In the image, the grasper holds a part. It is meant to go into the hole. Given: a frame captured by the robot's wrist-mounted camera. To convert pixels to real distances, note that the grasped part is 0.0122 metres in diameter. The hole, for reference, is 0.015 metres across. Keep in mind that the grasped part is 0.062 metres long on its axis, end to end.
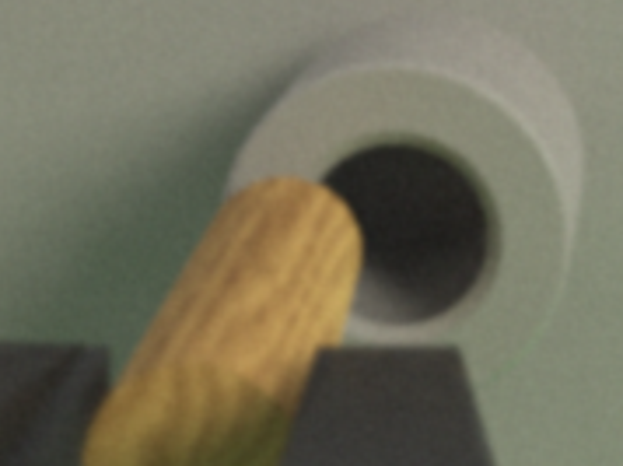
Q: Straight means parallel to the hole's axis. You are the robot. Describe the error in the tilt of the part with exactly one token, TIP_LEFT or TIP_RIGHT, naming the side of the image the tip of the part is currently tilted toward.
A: TIP_LEFT

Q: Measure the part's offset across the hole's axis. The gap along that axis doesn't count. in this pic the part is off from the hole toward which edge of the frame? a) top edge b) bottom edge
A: b

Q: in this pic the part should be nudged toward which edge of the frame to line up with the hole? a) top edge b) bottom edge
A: a

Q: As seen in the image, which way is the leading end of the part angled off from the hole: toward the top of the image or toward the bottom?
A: bottom

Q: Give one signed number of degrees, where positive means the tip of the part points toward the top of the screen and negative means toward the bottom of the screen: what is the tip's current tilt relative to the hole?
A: -1.7

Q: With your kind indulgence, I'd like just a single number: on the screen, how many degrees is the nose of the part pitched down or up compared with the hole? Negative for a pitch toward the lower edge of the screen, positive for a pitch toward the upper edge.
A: -1.7°

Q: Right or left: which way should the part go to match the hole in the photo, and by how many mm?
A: Right, 8.7 mm
